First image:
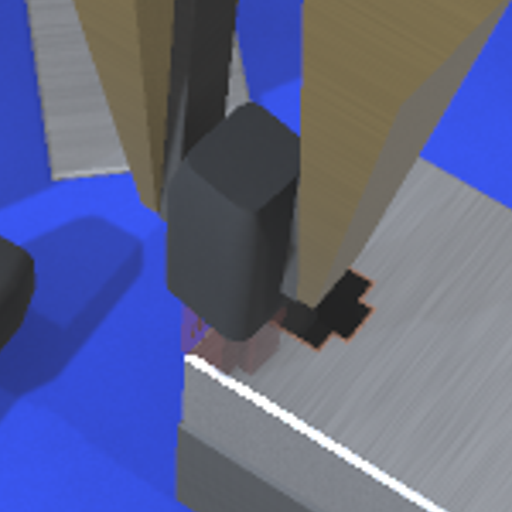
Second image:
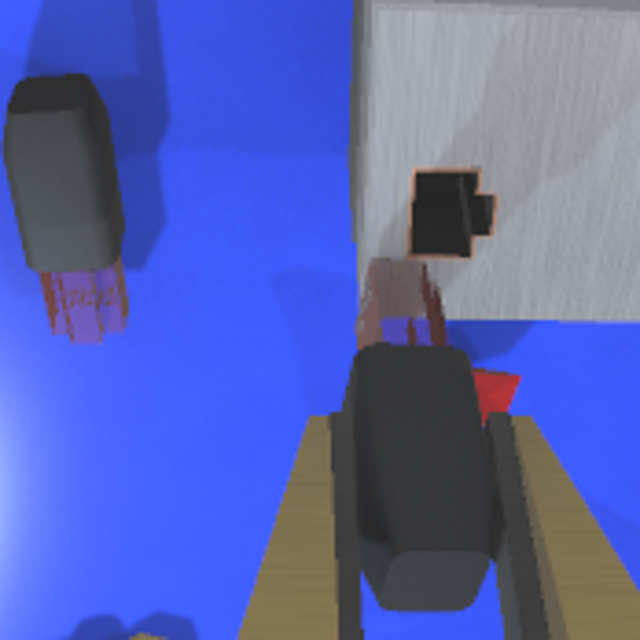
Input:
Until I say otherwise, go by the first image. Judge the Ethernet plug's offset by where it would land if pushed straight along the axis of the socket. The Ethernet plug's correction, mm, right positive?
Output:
11 mm
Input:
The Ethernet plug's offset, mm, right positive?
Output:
-11 mm
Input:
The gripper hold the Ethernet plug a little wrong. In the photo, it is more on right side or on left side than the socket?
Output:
Left side
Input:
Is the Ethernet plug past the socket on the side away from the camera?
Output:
No
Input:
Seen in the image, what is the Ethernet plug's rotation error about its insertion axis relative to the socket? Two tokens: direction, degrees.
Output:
clockwise 7
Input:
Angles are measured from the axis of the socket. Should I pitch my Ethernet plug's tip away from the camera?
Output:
No.
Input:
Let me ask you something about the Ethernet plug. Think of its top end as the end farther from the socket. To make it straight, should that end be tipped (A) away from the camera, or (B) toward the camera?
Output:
A
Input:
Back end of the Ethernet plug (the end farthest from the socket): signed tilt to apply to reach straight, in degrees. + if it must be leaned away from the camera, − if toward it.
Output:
6°
